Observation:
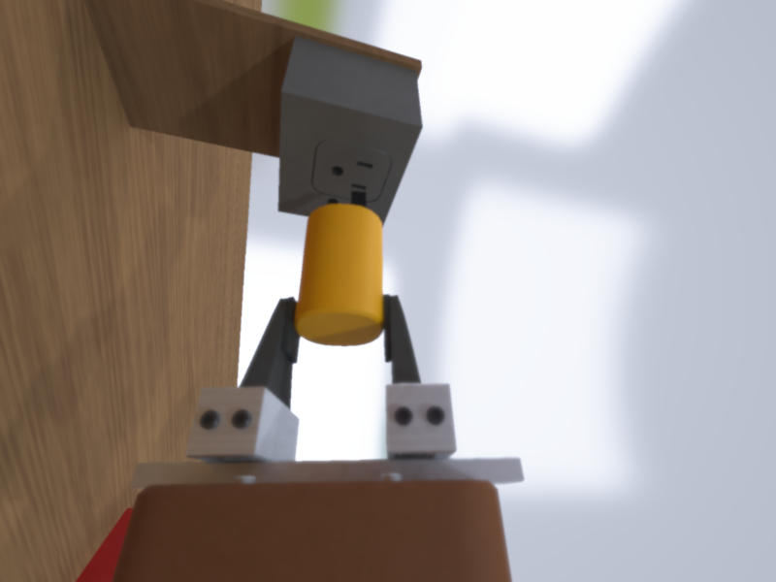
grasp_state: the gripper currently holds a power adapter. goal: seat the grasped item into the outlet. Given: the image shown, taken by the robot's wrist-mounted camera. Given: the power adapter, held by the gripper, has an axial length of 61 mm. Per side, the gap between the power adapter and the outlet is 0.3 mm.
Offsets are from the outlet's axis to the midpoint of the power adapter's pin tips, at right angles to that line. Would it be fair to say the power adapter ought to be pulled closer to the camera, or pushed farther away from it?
pulled
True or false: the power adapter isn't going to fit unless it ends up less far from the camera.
True
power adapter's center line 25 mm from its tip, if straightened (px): (343, 247)
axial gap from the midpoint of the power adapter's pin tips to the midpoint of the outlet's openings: 13.2 mm
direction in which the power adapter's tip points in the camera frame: [-0.01, -0.86, 0.51]
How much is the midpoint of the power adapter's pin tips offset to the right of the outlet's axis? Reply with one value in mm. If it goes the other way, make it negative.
-0.9
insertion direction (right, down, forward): [-0.01, -0.85, 0.52]
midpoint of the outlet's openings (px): (350, 173)
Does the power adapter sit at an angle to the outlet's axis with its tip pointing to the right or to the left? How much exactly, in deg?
0°
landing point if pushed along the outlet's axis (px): (347, 181)
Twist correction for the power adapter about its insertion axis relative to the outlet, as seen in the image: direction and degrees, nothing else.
clockwise 10°
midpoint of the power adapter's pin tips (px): (346, 202)
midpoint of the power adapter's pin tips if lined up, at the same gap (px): (349, 194)
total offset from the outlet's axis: 4.4 mm
